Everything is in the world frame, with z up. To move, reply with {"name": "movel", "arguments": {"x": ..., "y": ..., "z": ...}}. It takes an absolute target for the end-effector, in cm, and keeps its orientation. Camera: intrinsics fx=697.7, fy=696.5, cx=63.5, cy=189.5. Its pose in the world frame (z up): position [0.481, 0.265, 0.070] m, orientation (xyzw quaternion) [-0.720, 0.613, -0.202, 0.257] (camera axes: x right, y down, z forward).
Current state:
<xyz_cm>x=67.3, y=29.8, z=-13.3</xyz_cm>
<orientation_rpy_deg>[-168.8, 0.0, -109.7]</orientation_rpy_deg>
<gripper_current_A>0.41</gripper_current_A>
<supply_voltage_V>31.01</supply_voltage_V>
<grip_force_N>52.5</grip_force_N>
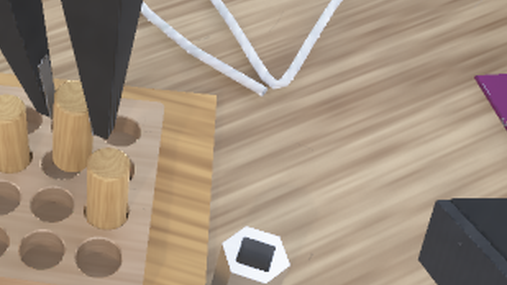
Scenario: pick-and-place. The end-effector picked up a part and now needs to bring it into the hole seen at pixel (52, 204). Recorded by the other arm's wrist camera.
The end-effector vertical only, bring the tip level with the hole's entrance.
{"name": "movel", "arguments": {"x": 67.3, "y": 29.8, "z": -14.2}}

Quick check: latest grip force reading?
52.5 N
